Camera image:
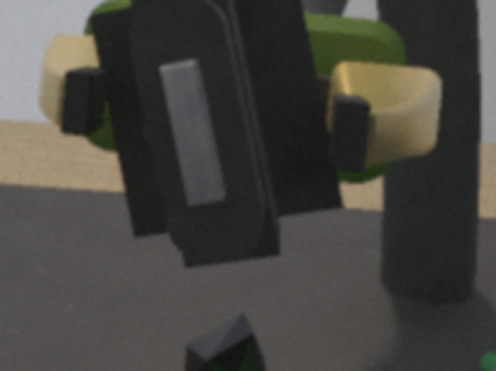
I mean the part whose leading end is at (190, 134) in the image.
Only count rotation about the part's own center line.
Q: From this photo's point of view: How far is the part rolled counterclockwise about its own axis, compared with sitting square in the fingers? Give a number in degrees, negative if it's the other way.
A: 17.0
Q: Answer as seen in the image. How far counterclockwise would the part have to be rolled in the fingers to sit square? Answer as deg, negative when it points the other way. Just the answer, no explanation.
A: -17.0
